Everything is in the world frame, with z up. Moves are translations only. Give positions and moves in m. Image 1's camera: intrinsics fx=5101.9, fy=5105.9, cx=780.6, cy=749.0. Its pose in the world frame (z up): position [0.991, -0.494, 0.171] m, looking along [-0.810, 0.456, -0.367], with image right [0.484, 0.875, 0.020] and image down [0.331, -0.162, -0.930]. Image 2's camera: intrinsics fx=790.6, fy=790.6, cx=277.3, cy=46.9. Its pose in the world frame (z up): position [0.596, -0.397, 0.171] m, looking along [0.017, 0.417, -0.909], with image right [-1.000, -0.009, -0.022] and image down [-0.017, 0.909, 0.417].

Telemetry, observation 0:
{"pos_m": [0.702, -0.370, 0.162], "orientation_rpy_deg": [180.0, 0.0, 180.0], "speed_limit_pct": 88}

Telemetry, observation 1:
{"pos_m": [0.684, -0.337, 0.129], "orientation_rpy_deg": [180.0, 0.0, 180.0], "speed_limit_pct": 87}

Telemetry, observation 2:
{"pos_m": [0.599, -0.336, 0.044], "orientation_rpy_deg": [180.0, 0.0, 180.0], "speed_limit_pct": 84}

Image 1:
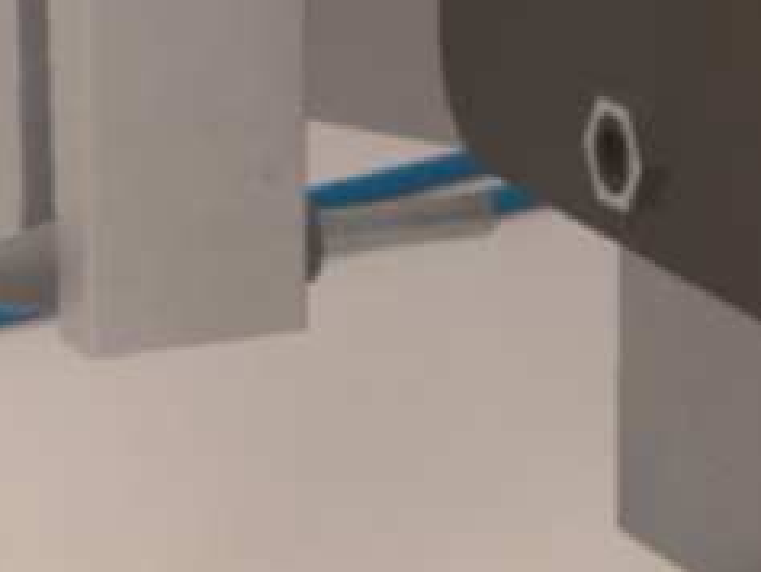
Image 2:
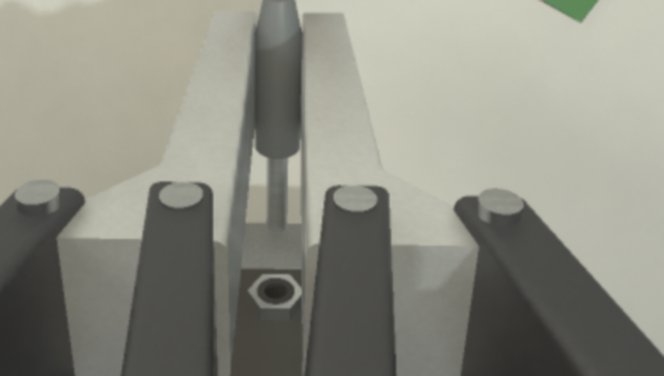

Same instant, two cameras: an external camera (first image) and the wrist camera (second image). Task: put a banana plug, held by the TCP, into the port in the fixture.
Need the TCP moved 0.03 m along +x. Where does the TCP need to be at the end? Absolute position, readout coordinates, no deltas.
[0.629, -0.336, 0.044]
